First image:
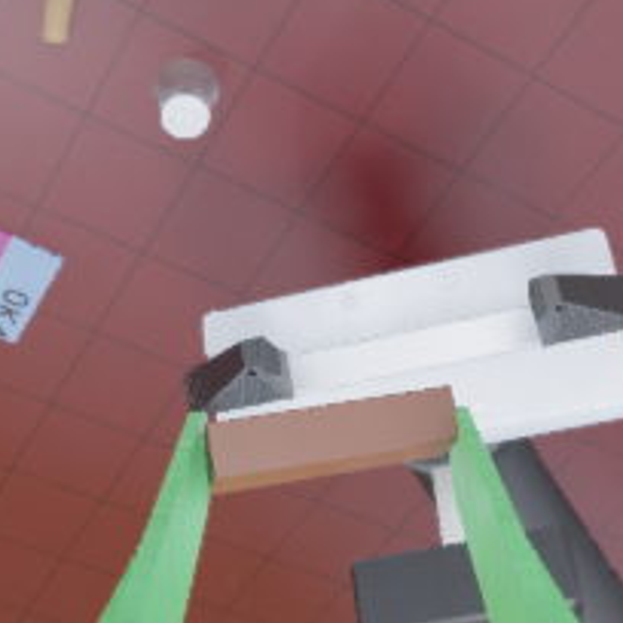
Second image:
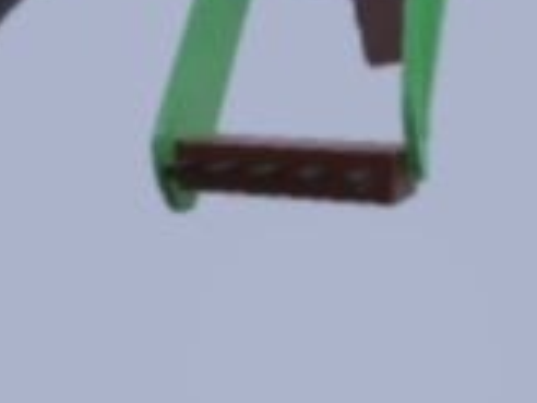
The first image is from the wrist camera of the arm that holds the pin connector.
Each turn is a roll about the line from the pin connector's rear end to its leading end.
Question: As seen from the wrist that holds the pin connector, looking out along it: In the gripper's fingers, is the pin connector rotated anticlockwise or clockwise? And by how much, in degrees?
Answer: 10° anticlockwise
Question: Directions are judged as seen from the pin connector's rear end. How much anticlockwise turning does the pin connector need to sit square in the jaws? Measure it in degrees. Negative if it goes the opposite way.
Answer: -10
